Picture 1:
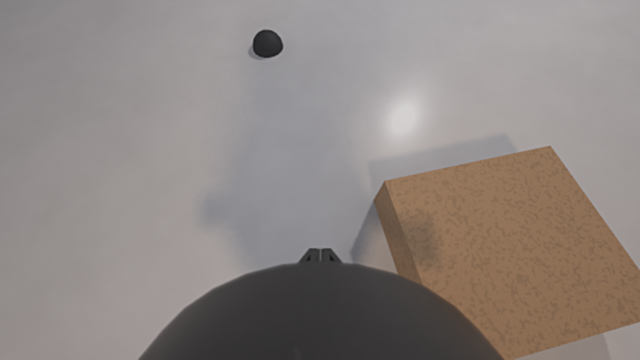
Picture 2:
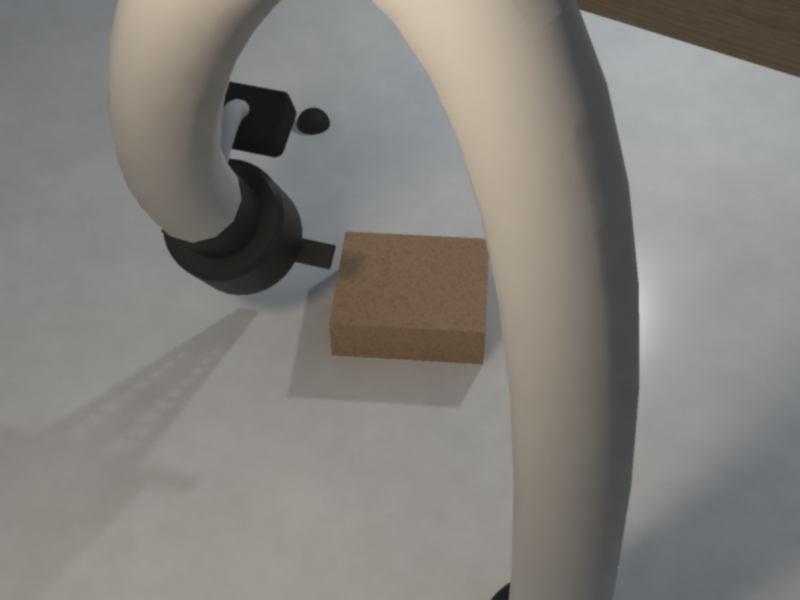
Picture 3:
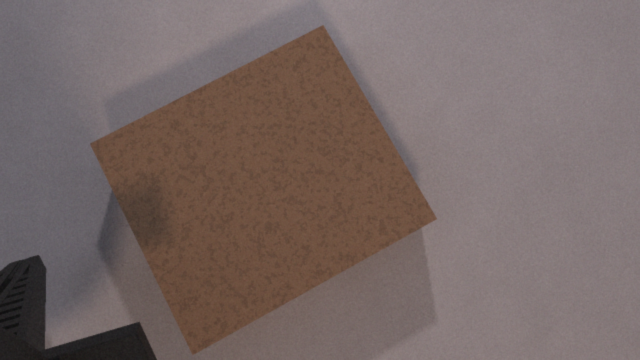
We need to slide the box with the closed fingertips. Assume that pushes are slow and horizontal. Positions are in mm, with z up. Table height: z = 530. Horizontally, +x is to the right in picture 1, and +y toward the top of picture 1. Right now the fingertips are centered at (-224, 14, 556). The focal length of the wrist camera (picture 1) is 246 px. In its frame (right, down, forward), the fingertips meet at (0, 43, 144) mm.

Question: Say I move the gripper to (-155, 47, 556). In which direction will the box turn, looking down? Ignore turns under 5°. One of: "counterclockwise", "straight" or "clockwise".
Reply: clockwise

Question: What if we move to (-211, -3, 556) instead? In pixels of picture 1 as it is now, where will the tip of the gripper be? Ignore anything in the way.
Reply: (343, 285)

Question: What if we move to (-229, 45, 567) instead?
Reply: (312, 197)

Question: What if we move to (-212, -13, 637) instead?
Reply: (368, 324)
